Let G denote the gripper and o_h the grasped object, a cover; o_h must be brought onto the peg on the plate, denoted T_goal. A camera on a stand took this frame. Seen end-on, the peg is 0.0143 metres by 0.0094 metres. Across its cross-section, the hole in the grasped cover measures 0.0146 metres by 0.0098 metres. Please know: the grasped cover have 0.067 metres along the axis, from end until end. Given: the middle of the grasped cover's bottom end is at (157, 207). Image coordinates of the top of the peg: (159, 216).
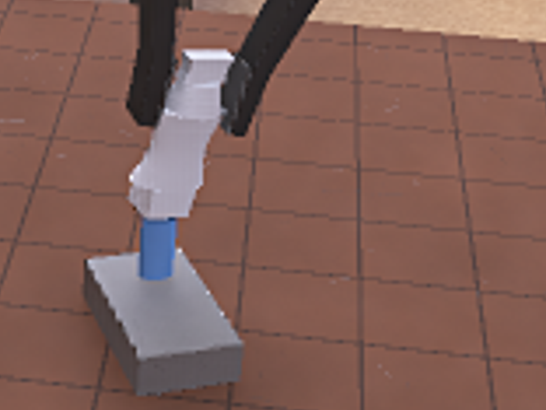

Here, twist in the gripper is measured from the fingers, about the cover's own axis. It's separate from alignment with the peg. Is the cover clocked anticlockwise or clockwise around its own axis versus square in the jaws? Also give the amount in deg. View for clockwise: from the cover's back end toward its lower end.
Unclear from this view: probably between 12 degrees clockwise and 20 degrees anticlockwise. A closer look or another angle would help.
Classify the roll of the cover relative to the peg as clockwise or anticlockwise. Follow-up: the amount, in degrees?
Unclear from this view: somewhere between 13 degrees clockwise and 19 degrees anticlockwise. I'd look again from closer, or from another side.
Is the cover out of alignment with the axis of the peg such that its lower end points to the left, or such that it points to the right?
left
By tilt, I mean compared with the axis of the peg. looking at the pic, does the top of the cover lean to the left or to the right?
right
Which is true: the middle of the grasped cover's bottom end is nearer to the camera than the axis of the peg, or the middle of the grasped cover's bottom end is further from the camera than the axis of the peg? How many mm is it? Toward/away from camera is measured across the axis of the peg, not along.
Can't tell exactly from this view: probably between 6 mm nearer and 6 mm further. A closer look or another angle would help.
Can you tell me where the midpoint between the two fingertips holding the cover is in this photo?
(185, 121)
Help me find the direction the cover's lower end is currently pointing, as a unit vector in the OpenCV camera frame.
[-0.25, 0.82, 0.52]
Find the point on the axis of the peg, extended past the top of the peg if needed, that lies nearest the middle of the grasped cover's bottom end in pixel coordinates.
(160, 210)
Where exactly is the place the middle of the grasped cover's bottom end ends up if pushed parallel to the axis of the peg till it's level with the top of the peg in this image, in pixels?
(157, 213)
